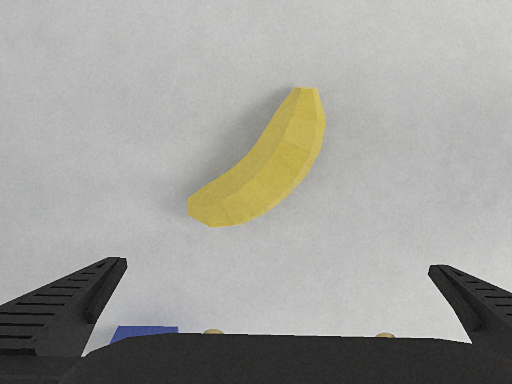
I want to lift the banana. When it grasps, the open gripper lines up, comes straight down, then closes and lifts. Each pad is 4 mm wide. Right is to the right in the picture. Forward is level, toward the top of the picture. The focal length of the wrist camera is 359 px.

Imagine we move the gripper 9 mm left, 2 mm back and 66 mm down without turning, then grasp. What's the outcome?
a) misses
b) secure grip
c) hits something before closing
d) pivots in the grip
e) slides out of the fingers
e
